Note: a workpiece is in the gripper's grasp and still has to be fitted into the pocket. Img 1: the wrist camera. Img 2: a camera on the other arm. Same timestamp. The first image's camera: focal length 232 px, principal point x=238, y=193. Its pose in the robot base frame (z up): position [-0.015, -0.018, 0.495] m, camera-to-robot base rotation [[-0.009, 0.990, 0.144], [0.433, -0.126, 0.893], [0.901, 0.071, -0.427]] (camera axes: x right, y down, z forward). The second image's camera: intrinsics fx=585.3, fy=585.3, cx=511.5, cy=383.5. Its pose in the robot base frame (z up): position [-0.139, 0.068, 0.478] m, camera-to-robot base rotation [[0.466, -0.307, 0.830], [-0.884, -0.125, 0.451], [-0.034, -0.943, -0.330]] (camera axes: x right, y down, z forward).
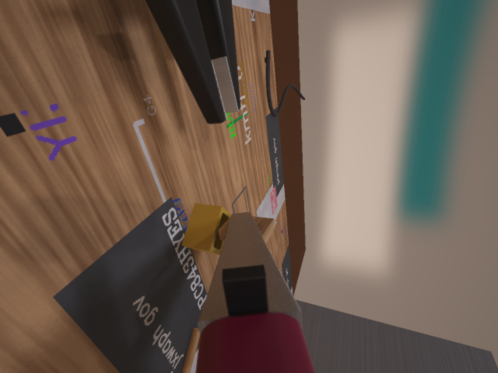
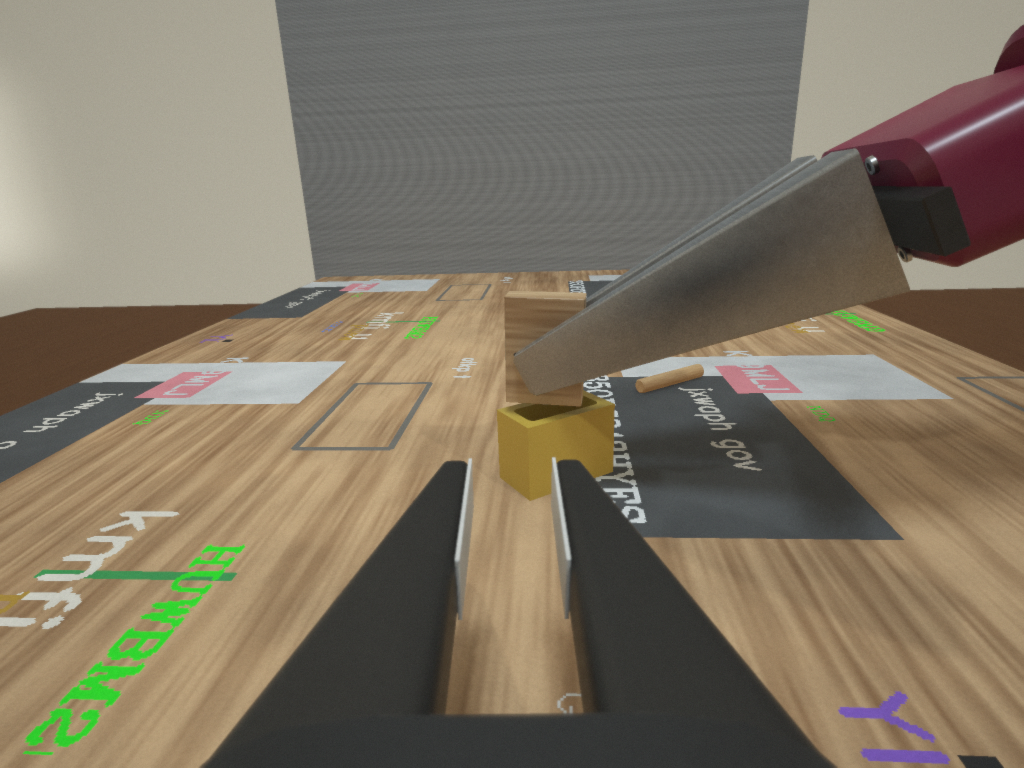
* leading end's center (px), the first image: x=226, y=226
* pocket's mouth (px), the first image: x=221, y=231
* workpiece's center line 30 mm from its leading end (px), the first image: x=259, y=230
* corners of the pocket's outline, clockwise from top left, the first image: x=222, y=212, x=228, y=216, x=220, y=250, x=213, y=247
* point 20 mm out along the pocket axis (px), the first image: x=242, y=234
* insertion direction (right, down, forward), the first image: [-0.90, -0.07, 0.43]
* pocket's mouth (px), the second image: x=555, y=406
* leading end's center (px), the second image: x=544, y=399
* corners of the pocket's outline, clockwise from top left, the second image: x=511, y=410, x=577, y=393, x=599, y=403, x=531, y=422
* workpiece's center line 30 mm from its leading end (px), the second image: x=545, y=319
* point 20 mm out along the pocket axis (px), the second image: x=555, y=354
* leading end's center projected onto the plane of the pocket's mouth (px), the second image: x=544, y=409
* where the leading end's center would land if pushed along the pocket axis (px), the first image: x=222, y=225
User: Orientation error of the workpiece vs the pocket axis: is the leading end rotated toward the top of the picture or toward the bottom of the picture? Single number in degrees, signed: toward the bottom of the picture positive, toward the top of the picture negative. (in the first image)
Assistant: +0.4
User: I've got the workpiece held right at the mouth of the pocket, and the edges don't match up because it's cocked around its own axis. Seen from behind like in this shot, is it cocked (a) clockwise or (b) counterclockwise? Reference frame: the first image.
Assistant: a
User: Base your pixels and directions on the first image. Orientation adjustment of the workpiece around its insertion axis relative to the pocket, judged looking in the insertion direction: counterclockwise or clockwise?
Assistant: counterclockwise
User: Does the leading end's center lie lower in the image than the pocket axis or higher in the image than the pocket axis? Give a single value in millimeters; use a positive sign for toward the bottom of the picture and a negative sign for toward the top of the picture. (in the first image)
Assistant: -4.8
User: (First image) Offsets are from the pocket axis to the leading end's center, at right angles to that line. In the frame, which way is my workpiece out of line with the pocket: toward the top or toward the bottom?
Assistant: top
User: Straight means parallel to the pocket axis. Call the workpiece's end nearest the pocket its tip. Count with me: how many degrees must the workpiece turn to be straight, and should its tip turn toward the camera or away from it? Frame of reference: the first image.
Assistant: 2.4 degrees, toward the camera.
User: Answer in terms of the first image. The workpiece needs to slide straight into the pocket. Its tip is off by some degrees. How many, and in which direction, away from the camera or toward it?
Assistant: 2.4 degrees, away from the camera.
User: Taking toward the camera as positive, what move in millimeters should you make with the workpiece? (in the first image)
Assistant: 1.1 mm
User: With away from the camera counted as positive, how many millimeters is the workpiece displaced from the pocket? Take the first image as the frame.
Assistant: 1.1 mm
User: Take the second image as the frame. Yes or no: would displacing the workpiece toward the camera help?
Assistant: No
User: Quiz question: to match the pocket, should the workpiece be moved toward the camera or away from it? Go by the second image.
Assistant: Away from it
